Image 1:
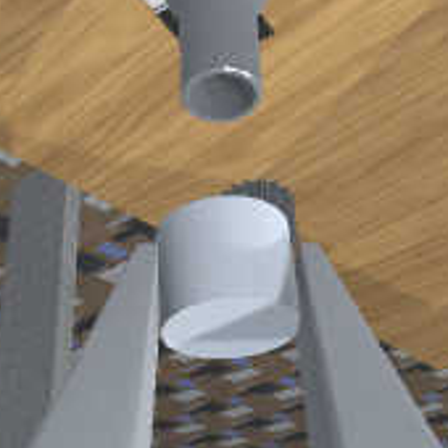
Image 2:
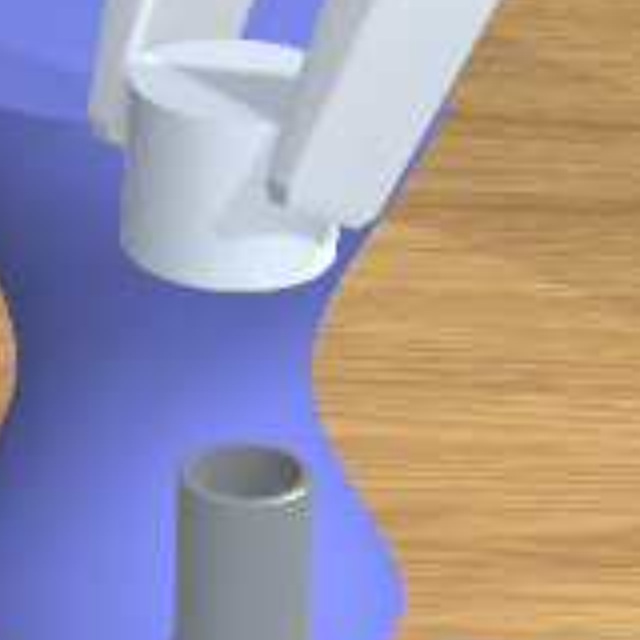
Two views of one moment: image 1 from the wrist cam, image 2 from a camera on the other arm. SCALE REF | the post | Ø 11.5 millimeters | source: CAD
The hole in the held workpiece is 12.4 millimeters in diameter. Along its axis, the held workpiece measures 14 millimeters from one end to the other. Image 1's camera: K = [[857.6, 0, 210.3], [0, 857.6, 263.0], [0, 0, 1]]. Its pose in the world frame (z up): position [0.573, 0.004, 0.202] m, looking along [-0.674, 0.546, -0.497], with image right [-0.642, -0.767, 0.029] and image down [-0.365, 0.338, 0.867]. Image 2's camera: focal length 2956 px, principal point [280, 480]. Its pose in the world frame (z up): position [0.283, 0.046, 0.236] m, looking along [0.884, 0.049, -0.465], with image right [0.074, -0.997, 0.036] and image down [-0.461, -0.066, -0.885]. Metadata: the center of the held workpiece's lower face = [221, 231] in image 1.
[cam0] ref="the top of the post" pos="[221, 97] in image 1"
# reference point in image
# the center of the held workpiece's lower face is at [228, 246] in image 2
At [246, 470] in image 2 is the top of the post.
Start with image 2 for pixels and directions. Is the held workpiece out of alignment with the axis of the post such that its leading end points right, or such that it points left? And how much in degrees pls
left, 2°
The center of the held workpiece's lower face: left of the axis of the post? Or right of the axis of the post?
left
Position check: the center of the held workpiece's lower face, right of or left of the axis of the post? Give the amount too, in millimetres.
left, 2.1 mm
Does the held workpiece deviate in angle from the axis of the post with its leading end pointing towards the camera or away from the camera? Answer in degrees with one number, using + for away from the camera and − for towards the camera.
2
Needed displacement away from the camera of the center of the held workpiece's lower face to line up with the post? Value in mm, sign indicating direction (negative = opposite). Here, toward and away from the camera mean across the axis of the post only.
1.2
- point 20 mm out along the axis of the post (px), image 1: [227, 218]
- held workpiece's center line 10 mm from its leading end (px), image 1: [228, 299]
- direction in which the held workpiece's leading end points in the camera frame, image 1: [-0.08, -0.86, 0.50]
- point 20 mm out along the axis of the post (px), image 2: [254, 248]
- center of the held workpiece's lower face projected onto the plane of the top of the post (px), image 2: [221, 476]
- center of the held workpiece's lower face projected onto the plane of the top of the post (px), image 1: [216, 108]
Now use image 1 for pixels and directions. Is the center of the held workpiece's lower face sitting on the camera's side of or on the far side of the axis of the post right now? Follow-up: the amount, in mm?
far side, 2.2 mm
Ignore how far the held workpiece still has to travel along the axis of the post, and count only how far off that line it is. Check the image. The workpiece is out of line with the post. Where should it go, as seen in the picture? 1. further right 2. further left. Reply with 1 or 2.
1
